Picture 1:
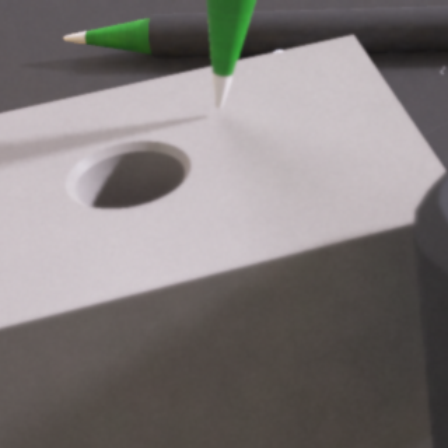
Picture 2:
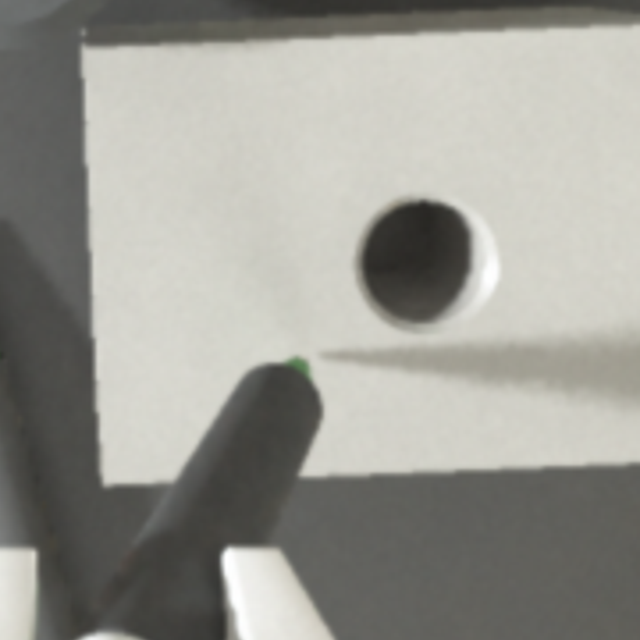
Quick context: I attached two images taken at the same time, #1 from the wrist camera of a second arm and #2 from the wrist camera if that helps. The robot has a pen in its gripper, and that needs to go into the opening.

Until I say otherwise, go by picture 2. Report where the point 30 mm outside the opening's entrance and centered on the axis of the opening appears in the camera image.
(489, 322)
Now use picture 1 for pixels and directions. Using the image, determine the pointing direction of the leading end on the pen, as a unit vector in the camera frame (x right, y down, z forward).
[-0.18, 0.81, 0.56]
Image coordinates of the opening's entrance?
(128, 173)
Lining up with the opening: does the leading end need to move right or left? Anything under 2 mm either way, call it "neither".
Left
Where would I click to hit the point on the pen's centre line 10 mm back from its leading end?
(226, 40)
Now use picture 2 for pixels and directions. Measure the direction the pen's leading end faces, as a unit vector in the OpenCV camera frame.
[0.27, -0.07, 0.96]
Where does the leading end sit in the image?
(304, 357)
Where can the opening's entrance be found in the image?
(425, 263)
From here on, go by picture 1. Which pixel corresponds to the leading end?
(218, 106)
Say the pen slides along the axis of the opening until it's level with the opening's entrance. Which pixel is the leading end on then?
(220, 114)
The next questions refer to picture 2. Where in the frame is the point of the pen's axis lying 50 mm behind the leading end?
(227, 501)
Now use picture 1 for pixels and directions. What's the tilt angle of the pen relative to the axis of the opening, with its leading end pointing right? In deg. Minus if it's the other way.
-15
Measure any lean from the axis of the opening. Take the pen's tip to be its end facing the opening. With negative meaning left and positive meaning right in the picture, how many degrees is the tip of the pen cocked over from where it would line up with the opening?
-15°
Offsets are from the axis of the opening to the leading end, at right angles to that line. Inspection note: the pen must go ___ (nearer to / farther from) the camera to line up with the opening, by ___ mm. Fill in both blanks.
Nearer to, 11.3 mm
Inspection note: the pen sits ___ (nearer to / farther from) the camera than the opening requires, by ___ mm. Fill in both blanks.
Farther from, 11.3 mm
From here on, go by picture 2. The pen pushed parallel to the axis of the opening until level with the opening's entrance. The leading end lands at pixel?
(302, 354)
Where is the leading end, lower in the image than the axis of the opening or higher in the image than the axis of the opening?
Lower
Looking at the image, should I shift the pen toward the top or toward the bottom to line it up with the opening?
Shift it toward the top of the image.
